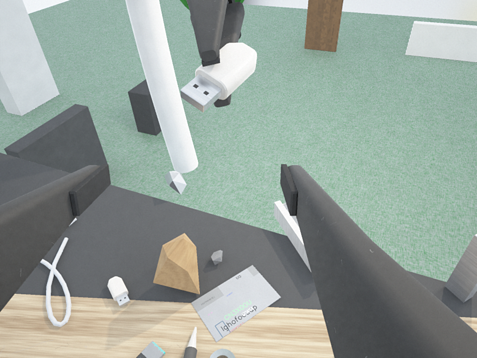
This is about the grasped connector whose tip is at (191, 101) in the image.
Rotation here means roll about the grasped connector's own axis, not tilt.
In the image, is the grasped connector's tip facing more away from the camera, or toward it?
toward
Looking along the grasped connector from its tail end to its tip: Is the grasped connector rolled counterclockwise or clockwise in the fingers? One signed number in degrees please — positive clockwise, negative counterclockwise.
-26
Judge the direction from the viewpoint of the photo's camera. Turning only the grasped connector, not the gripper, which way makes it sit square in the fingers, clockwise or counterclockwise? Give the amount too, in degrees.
counterclockwise, 26 degrees
